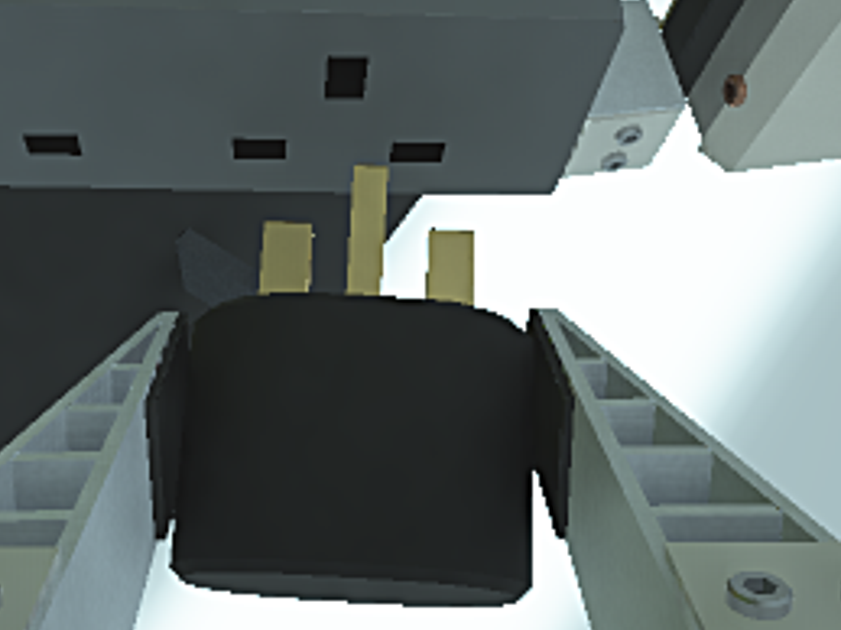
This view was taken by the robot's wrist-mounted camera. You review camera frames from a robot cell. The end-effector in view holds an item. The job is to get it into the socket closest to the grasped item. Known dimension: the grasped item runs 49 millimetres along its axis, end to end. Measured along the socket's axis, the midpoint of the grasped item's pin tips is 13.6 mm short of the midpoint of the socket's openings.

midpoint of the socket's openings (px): (342, 112)
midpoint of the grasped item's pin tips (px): (370, 201)
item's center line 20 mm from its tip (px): (362, 351)
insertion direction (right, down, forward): [0.00, -0.91, 0.41]
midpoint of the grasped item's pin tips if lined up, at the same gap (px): (343, 201)
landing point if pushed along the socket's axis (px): (368, 112)
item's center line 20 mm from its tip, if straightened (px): (373, 345)

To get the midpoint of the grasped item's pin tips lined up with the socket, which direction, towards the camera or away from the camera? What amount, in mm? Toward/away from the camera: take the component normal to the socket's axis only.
0 mm

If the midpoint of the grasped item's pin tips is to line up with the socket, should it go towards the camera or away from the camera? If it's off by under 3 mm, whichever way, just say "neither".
neither

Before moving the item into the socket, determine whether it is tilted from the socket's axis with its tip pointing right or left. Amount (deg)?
4 deg right

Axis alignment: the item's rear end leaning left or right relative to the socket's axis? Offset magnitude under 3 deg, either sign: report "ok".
left

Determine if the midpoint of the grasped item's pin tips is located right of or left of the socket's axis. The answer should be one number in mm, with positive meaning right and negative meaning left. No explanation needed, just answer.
3

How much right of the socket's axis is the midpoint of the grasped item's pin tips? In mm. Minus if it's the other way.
3

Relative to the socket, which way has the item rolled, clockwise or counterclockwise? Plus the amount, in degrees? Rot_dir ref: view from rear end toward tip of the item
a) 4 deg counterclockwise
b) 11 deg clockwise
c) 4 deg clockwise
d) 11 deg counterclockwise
a

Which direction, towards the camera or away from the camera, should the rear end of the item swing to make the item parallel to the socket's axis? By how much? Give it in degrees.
7 deg towards
